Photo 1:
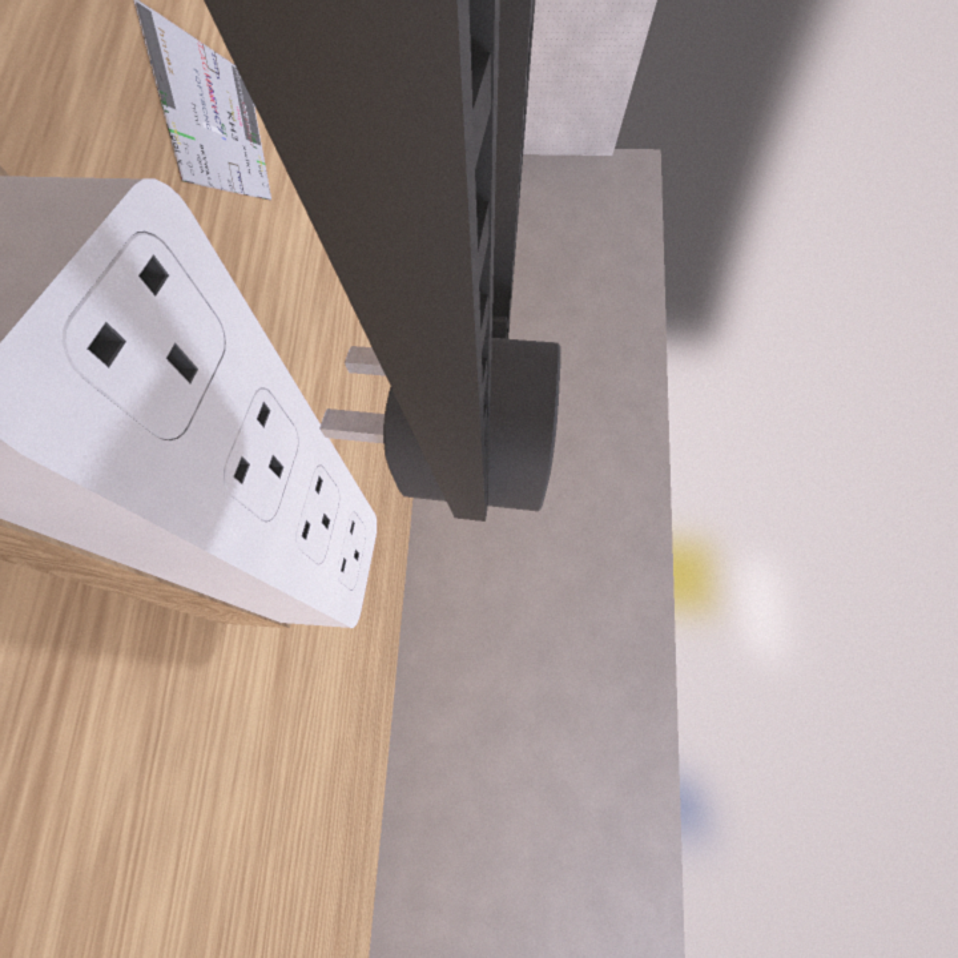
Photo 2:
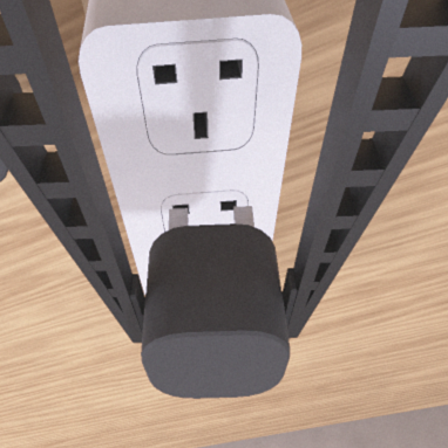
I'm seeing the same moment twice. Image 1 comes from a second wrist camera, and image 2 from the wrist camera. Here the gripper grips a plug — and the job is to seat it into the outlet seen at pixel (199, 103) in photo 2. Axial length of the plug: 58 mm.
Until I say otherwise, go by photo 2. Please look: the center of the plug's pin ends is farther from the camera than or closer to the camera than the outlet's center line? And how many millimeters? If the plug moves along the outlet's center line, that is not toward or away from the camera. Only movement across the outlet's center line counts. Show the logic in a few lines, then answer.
Photo 2: leading end at [211, 233], outlet at [199, 103]
Photo 1: leading end at [348, 411], outlet at [162, 341]
Let g be the gap along the axis, d the offset away from photo 2's camera, and s the offset to the right in photo 2
s ≈ -1.5 mm
In photo 2 it looks 38.9 mm out along the axis: 0.44 g + 0.9 d + 0.01 s = 38.9
In photo 1 it looks 40.3 mm out along the axis: 0.77 g + 0.49 d + 0.41 s = 40.3
Solving: g = 37.2 mm, d = 25.1 mm
Answer: 25.1 mm farther
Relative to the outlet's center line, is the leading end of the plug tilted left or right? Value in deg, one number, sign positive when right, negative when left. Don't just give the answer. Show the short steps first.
Leading end at [211, 233]
50 mm back along its center line: [215, 349]
If it were straight, that would be at [225, 349]
The difference has a component of 9.9 px left
At about 3.29 px/mm, that's 9.9 / 3.29 = 3.0 mm
Its rear end leans asin(3.0 / 50) = 3° that way, so its leading end points right
Answer: 3
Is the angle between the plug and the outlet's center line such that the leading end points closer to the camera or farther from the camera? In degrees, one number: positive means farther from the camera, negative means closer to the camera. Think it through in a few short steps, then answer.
If it were straight, the plug would be seen about 42° from end-on
It's seen about 41° from end-on
Its rear end leans 42 - 41 = 1° closer to the camera, so its leading end points farther from the camera
Answer: 1
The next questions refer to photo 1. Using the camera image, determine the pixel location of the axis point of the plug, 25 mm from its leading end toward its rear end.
[433, 419]
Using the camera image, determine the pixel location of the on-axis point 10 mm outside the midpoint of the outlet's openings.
[202, 343]
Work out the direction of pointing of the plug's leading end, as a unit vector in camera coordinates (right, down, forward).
[-0.99, -0.10, 0.09]
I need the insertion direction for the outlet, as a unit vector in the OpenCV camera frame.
[-1.00, -0.05, 0.05]
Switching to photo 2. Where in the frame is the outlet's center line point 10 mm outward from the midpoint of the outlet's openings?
[201, 119]
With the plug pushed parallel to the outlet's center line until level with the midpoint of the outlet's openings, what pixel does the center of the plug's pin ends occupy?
[203, 169]
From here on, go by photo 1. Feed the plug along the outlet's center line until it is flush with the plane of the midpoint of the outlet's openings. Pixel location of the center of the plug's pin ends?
[222, 405]
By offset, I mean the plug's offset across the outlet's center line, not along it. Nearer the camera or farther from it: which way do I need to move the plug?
Nearer the camera.
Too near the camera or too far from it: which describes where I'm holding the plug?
Too far from it.
